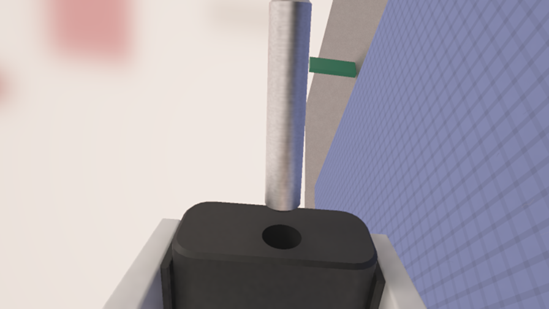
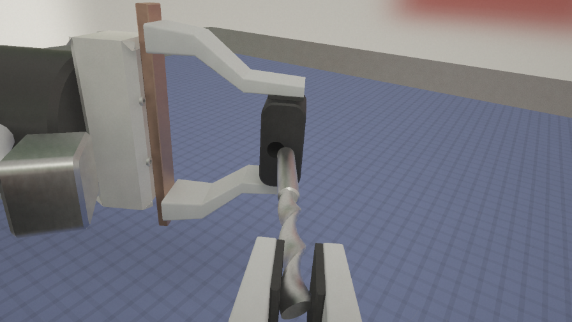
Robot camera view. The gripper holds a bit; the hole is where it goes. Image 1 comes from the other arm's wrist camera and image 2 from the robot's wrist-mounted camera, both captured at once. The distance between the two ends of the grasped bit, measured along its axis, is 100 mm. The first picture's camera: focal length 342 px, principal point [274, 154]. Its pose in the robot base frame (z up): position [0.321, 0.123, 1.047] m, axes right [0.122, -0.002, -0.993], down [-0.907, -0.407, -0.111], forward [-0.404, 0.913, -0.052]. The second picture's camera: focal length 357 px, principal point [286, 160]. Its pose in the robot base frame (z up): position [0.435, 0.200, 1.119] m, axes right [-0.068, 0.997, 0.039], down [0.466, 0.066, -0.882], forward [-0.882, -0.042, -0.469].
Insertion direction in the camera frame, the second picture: [0.06, -0.42, 0.90]
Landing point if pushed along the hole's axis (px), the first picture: [280, 222]
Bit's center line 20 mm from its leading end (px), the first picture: [285, 123]
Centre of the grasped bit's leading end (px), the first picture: [282, 205]
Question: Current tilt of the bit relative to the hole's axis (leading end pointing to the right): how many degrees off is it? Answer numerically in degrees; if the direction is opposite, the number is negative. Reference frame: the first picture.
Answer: 3
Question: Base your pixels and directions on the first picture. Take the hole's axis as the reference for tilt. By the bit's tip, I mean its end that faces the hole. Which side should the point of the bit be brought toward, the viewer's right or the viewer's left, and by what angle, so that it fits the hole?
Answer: The viewer's left, 3°
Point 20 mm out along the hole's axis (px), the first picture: [289, 157]
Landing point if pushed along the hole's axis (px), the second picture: [286, 150]
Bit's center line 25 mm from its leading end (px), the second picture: [287, 175]
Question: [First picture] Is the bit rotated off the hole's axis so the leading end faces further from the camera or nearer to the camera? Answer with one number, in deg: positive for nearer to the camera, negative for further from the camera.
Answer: 5
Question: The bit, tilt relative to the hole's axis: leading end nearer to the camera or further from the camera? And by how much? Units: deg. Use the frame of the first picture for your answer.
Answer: Nearer, 5°
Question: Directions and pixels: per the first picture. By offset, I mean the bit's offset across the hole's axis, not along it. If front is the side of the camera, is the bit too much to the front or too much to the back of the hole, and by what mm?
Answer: Too much to the back, 5.2 mm.
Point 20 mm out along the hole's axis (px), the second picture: [272, 167]
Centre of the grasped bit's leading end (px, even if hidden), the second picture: [285, 154]
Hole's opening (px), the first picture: [281, 236]
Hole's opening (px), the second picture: [276, 150]
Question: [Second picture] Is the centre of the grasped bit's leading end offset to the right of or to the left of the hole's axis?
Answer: Right
